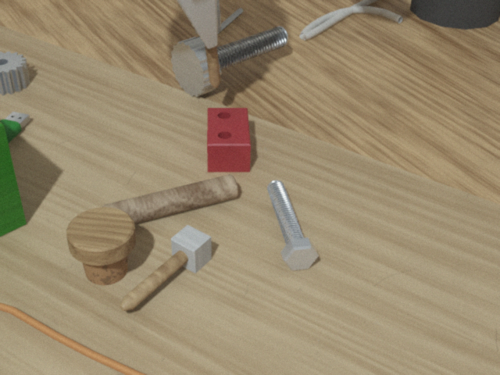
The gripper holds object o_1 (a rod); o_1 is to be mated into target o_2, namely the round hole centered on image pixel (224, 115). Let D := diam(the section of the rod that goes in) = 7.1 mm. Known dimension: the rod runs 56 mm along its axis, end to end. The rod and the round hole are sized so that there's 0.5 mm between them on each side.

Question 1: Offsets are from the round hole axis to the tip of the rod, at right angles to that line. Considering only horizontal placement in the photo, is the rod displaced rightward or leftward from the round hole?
It's displaced leftward.
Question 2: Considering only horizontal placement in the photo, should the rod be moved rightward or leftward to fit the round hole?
It should be moved rightward.
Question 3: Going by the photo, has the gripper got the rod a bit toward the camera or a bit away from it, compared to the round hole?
A bit away from the camera, 23.8 mm.
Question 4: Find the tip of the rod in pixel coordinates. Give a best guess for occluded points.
(215, 86)
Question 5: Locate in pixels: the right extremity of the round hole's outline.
(230, 115)
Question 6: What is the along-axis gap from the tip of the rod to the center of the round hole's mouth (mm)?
6.4 mm
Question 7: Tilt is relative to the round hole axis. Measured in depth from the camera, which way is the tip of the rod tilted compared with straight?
Away from the camera
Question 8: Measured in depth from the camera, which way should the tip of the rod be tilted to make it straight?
Toward the camera
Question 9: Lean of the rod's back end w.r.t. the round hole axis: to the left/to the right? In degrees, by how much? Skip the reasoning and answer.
Left, 6°
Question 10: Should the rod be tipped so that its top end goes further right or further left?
right
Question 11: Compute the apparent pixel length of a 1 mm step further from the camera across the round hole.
0.9
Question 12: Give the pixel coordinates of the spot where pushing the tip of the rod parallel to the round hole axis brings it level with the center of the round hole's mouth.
(215, 95)
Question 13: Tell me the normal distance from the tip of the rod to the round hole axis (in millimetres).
24.3 mm
